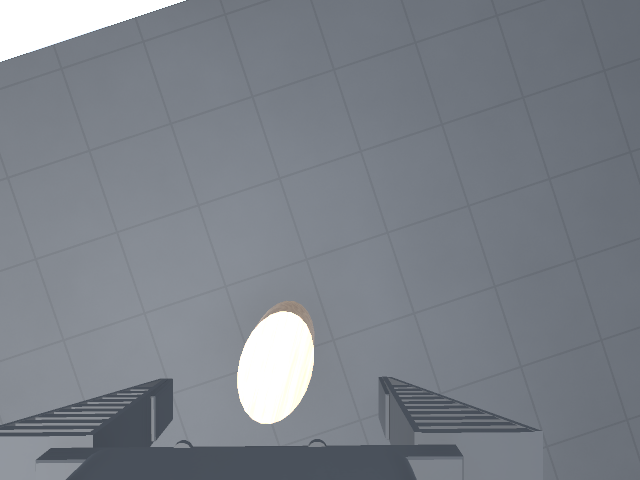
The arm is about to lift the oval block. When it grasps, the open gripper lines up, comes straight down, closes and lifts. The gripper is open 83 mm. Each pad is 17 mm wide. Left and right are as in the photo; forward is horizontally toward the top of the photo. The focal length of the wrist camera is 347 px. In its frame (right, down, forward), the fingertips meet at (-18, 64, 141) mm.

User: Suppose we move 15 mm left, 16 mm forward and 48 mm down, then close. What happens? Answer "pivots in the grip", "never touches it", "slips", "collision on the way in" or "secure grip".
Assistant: secure grip

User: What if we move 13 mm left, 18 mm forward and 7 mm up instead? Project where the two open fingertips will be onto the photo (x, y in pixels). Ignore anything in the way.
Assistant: (131, 360) and (347, 358)

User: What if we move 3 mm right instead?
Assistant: (180, 398) and (384, 397)

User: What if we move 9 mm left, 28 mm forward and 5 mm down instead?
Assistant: (155, 325) and (354, 324)

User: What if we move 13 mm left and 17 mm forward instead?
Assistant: (139, 357) and (345, 355)

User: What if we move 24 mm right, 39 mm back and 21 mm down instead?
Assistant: (243, 460) and (421, 458)
